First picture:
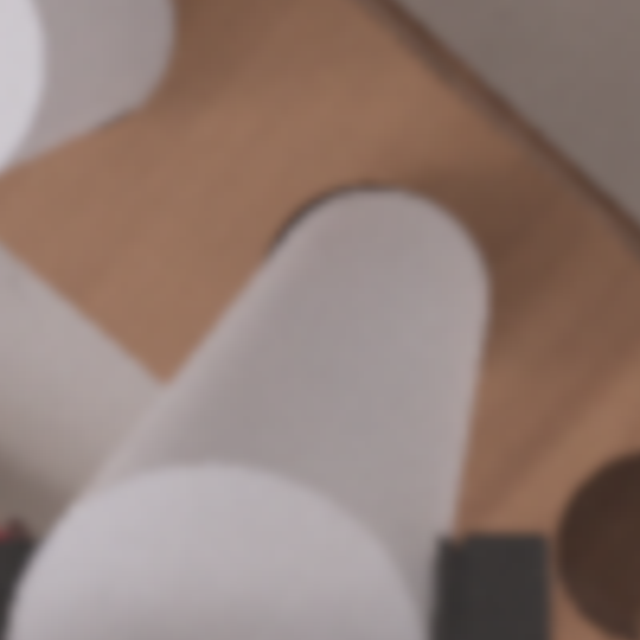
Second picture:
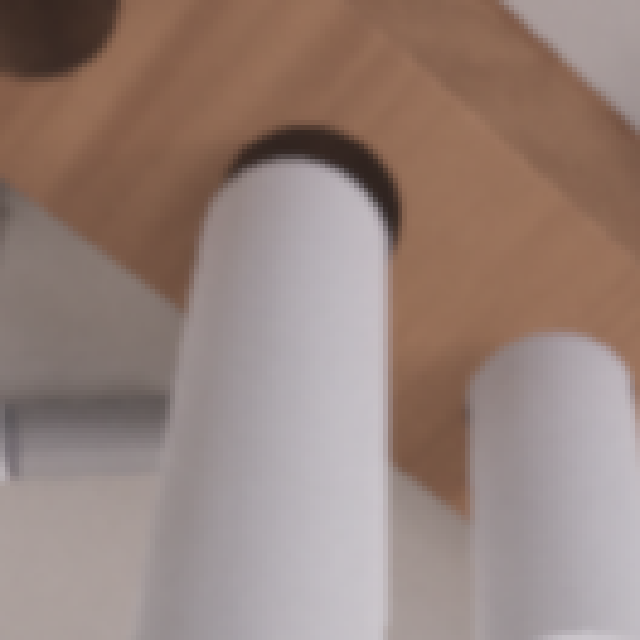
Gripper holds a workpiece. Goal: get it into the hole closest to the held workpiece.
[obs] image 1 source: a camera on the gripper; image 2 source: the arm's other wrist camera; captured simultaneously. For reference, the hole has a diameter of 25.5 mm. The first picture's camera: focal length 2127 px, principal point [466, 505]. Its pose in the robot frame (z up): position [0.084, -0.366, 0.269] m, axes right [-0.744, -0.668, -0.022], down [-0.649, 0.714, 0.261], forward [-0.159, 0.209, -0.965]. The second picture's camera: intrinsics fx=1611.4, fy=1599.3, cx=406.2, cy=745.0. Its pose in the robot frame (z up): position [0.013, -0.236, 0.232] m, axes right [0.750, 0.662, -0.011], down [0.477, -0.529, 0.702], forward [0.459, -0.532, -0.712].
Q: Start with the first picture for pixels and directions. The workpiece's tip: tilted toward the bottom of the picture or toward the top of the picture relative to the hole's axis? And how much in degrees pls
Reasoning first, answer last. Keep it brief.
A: Tip at [379, 297]
50 mm back along its center line: [336, 395]
If it were straight, that would be at [345, 389]
The difference has a component of 6.5 px toward the bottom of the picture
At about 10.74 px/mm, that's 6.5 / 10.74 = 0.6 mm
Its tail end leans asin(0.6 / 50) = 1° that way, so its tip points toward the top of the picture
Final answer: up, 1°
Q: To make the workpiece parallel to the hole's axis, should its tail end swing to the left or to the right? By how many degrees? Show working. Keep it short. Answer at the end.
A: Tip at [379, 297]
50 mm back along its center line: [336, 395]
If it were straight, that would be at [345, 389]
The difference has a component of 9.5 px to the left
At about 10.95 px/mm, that's 9.5 / 10.95 = 0.9 mm
Its tail end leans asin(0.9 / 50) = 1° that way, so its tip points to the right
Final answer: right, 1°
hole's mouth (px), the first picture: [368, 292]
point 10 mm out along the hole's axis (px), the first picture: [362, 307]
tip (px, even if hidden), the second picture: [294, 245]
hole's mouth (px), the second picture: [310, 214]
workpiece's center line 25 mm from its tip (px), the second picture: [286, 340]
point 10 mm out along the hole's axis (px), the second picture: [306, 249]
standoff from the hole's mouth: 7.5 mm
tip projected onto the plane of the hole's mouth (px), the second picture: [298, 219]
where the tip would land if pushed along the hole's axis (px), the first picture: [383, 286]
